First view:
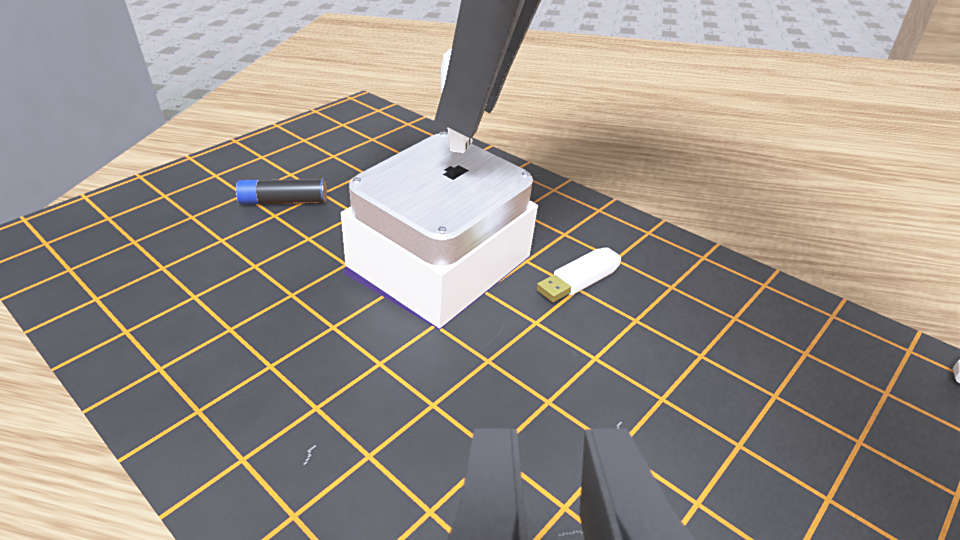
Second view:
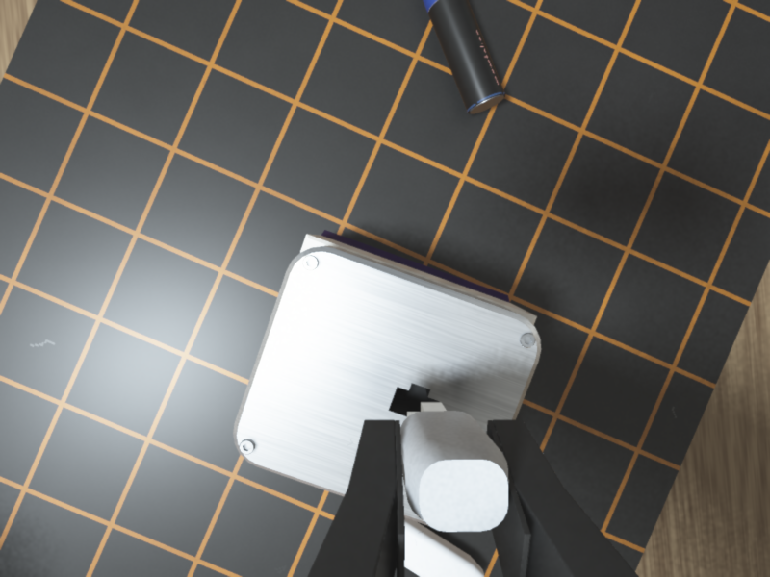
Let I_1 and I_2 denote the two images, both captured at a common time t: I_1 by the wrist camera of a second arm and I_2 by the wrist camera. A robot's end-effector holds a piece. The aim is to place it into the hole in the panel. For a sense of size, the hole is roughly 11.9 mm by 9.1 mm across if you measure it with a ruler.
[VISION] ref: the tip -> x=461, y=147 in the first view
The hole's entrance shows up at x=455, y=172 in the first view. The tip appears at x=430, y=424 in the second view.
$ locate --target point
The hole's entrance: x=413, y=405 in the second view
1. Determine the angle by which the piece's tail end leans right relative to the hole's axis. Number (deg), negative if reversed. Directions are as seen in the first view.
-4
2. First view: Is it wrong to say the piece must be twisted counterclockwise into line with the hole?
Yes
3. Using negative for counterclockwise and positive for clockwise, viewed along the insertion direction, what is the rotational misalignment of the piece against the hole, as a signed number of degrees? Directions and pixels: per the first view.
-20°
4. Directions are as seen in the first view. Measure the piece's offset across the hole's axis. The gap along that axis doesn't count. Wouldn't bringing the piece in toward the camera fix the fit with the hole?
Yes
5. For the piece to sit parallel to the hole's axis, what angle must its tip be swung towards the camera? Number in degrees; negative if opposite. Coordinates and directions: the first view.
-4
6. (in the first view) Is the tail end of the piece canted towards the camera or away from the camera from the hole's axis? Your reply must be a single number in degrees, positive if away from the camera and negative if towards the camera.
4
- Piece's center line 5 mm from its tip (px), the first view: x=461, y=137
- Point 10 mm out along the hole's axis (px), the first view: x=456, y=154
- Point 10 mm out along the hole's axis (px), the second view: x=416, y=418
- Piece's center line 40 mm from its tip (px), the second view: x=460, y=487
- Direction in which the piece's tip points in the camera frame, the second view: [-0.03, 0.00, 1.00]
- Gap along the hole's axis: 12.2 mm
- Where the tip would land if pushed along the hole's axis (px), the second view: x=426, y=408
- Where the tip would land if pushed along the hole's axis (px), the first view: x=460, y=169
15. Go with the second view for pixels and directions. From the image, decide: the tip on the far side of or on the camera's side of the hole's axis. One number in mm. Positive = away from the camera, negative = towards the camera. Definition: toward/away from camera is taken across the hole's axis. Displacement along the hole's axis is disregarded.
1.5
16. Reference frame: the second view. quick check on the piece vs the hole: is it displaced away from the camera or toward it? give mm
away from the camera, 1.5 mm
